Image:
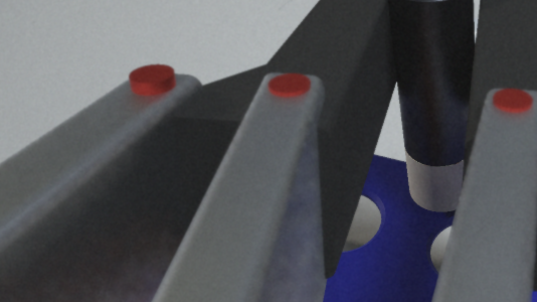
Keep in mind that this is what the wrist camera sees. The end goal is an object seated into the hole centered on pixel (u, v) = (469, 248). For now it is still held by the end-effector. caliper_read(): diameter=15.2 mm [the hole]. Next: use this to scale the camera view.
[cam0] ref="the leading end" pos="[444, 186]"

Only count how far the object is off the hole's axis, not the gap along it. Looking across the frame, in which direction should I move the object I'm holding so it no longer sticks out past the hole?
To the right.
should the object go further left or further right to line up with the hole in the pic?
further right
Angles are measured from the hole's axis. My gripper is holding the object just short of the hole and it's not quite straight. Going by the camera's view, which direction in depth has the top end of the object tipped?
Away from the camera
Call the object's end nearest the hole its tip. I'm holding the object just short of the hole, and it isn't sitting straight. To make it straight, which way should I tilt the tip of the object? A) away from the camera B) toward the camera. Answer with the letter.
A
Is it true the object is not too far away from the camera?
No
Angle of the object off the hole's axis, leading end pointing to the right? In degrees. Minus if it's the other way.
5
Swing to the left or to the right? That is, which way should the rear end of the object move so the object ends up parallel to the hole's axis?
Right
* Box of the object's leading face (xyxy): [409, 161, 478, 213]
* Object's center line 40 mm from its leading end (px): [432, 26]
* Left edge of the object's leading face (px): [409, 186]
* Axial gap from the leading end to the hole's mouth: 3.7 mm
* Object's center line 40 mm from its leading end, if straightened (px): [452, 32]
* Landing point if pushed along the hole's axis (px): [443, 197]
